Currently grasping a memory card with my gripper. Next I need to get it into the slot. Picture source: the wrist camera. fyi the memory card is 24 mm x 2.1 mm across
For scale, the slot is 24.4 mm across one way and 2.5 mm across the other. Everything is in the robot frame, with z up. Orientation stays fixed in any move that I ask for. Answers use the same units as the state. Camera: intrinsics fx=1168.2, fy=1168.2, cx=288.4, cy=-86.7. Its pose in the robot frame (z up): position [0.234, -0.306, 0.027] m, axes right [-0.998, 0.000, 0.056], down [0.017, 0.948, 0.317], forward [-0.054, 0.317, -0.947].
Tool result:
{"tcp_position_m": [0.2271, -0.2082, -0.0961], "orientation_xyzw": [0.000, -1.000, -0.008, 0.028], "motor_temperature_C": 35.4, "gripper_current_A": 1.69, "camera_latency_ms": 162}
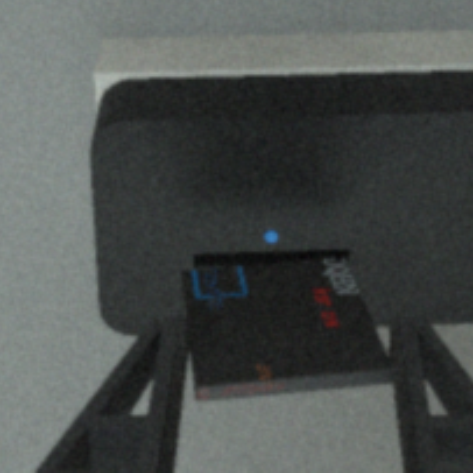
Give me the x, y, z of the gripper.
[0.2271, -0.2082, -0.0961]

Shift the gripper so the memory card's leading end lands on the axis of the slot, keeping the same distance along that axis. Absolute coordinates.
[0.2255, -0.2024, -0.0961]
